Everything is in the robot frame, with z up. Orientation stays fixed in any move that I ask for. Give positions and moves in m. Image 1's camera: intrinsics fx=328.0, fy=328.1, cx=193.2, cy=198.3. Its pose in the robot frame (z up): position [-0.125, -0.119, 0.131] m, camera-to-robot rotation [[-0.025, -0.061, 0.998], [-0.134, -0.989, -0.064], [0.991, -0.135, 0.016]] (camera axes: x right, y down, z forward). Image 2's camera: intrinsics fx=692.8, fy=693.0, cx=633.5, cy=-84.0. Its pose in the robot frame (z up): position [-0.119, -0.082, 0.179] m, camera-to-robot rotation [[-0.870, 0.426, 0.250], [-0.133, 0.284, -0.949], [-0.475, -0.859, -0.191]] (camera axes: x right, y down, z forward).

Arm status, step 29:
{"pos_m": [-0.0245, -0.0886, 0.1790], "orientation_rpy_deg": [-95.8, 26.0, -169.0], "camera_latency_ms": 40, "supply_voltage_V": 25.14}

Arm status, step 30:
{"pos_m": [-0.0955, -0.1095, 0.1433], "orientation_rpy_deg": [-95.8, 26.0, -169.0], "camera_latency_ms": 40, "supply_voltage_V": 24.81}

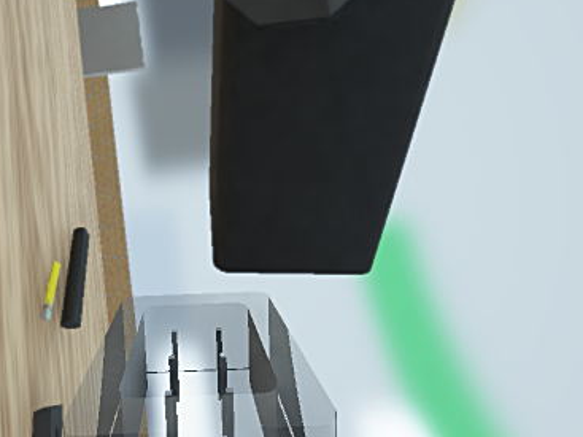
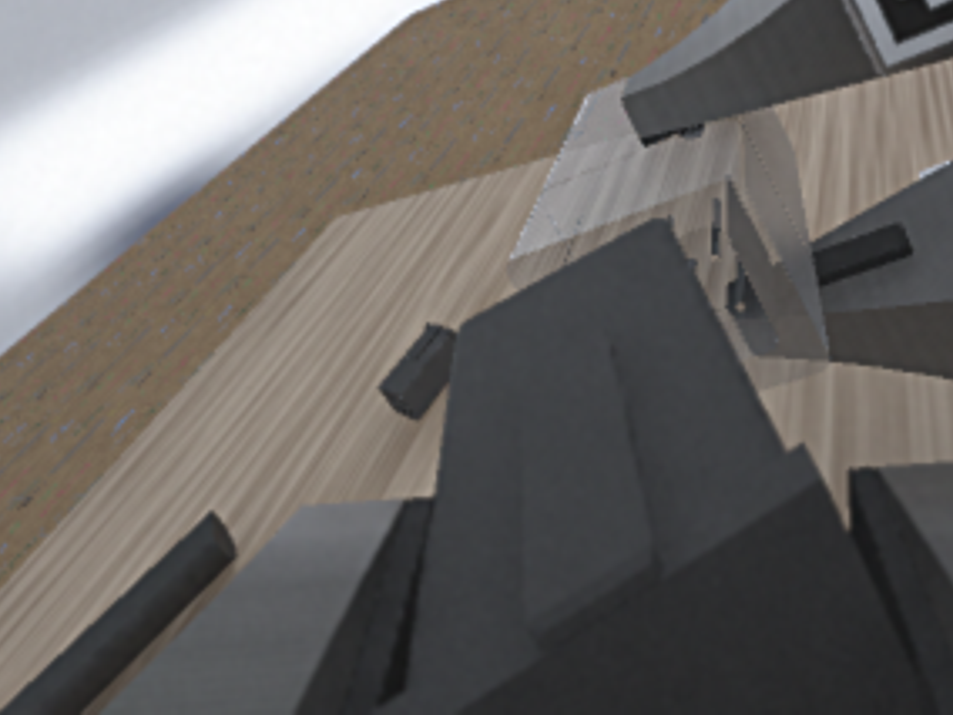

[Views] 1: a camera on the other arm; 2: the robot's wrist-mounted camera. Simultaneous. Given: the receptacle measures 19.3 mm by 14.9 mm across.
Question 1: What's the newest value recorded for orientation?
[-95.8, 26.0, -169.0]
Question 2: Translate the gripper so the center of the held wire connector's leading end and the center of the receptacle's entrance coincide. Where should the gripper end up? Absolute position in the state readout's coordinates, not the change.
[-0.0947, -0.1222, 0.1327]
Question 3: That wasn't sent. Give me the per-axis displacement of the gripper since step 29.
[-0.0710, -0.0209, -0.0357]
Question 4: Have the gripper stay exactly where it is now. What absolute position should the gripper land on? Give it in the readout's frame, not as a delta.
[-0.0955, -0.1095, 0.1433]
